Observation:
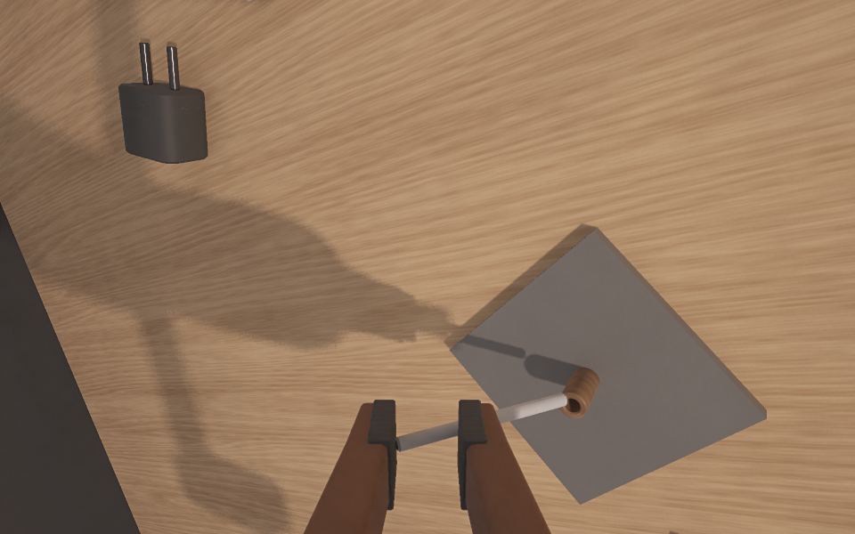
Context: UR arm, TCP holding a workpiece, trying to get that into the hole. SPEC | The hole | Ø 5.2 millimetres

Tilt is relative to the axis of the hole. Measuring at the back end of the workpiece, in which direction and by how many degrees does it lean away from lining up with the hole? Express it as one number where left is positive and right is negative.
+34.8°

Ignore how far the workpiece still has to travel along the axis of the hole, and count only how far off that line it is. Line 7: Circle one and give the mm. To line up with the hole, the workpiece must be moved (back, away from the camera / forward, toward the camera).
Back, away from the camera, 2.7 mm

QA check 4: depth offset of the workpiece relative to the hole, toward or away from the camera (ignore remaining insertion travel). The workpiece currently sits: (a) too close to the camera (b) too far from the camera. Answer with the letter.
a

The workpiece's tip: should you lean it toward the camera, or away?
away

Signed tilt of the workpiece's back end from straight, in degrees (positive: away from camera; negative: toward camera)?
+14.0°

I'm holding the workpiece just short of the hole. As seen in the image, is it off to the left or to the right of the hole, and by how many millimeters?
To the left, 3.0 mm
